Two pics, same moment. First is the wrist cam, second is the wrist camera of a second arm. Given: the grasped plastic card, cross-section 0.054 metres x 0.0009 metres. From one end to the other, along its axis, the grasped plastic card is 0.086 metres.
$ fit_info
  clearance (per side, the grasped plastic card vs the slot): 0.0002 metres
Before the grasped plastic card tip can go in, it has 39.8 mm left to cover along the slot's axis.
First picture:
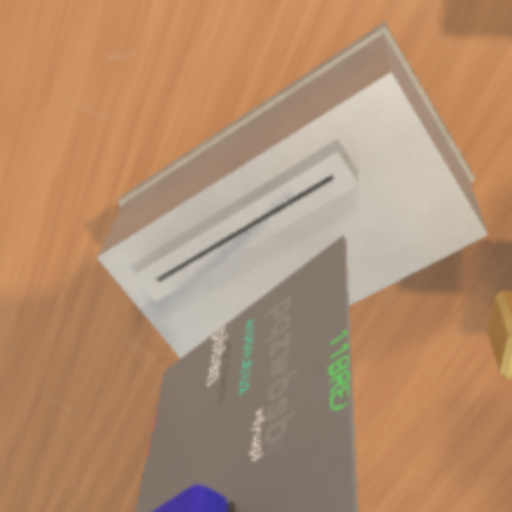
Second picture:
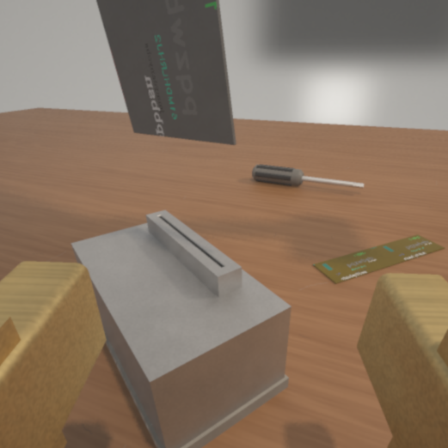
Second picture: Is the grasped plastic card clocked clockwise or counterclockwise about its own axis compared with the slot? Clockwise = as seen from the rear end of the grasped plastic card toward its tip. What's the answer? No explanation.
Counterclockwise
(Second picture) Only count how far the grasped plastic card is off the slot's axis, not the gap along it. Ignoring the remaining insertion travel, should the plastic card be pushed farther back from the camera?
Yes.
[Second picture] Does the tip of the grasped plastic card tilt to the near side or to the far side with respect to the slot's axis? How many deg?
0°
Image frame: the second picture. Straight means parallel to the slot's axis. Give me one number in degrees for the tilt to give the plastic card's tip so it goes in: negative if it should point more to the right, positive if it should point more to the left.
+6°
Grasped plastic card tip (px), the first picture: (248, 308)
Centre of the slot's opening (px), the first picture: (240, 232)
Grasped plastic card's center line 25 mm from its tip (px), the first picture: (240, 387)
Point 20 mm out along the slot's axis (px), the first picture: (232, 269)
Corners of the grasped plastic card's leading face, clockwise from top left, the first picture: (168, 367), (337, 238), (340, 241), (171, 369)
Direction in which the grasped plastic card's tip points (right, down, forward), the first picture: [0.13, -0.64, 0.76]
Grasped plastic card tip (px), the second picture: (177, 138)
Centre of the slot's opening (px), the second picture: (186, 237)
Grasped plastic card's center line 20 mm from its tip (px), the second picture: (162, 67)
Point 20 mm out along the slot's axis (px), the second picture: (181, 190)
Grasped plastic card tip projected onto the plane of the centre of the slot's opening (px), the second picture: (188, 243)
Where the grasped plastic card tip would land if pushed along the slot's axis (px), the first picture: (261, 228)
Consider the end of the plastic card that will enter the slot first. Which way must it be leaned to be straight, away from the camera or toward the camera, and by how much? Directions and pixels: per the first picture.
Away from the camera, 6°
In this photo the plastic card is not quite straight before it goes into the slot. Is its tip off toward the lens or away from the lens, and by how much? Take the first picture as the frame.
Toward the lens, 6°
